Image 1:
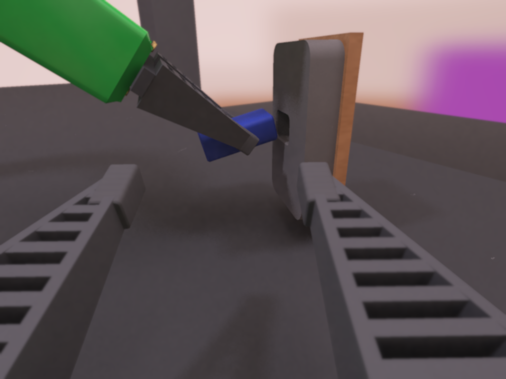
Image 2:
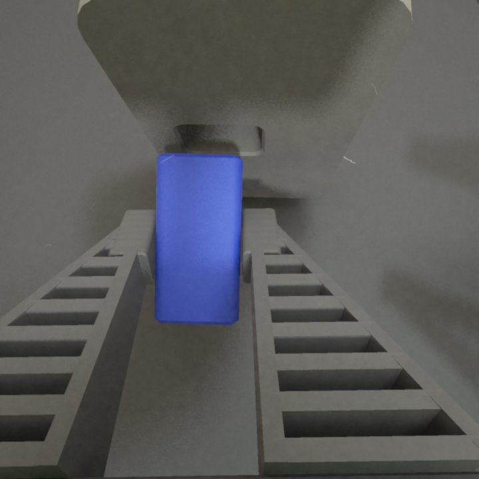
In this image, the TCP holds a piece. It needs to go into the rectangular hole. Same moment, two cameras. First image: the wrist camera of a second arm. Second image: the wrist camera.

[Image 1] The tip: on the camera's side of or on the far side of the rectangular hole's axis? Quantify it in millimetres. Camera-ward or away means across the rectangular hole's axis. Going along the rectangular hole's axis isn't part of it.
far side, 5 mm
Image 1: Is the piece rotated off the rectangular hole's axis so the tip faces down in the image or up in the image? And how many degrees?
up, 14 degrees
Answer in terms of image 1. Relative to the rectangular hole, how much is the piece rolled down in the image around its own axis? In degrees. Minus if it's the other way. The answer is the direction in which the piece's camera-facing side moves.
4
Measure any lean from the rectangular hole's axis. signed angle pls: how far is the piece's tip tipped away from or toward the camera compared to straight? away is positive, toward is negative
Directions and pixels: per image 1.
-3°
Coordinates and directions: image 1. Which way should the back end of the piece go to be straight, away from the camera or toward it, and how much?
Toward the camera, 3 degrees.
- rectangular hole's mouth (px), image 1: x=282, y=127
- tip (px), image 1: x=270, y=123
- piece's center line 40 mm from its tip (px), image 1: x=215, y=141
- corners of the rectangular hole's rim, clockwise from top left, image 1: x=276, y=110, x=289, y=117, x=288, y=145, x=276, y=135
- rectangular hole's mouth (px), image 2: x=221, y=141
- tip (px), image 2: x=202, y=158
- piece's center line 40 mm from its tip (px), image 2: x=199, y=286
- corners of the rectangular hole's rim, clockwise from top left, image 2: x=174, y=125, x=261, y=127, x=261, y=155, x=187, y=153
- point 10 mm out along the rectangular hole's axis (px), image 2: x=219, y=170
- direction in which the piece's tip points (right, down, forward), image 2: [0.03, -1.00, -0.04]
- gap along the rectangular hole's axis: 7 mm
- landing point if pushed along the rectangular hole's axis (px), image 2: x=203, y=137
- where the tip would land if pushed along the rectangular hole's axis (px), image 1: x=280, y=122
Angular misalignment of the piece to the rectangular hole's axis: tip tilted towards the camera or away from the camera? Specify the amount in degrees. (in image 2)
towards, 14 degrees
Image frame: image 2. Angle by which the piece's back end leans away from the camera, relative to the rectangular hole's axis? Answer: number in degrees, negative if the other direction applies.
14
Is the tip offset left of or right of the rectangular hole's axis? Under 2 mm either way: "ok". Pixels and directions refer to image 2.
left
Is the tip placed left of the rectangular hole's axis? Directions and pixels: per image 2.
yes
